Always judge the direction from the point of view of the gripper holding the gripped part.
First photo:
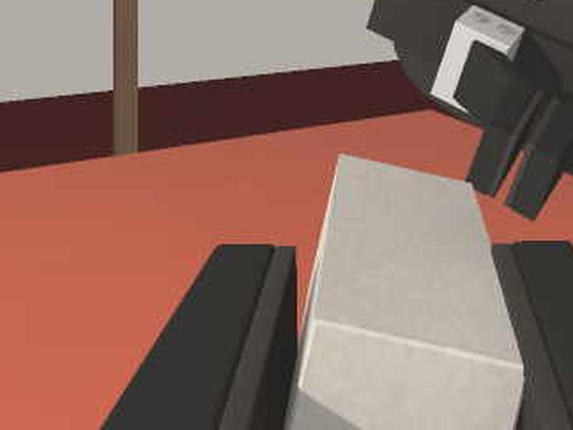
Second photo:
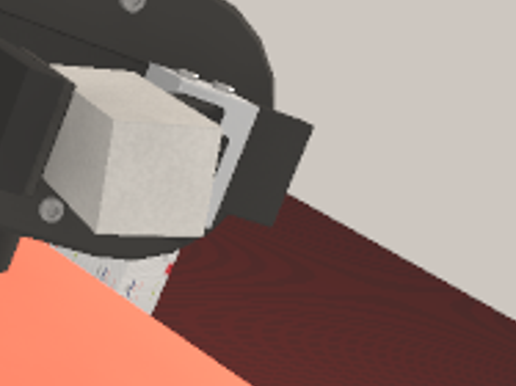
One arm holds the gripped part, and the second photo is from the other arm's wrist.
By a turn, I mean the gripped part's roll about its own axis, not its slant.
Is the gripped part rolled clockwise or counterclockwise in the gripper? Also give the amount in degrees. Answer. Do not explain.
13.7 degrees clockwise
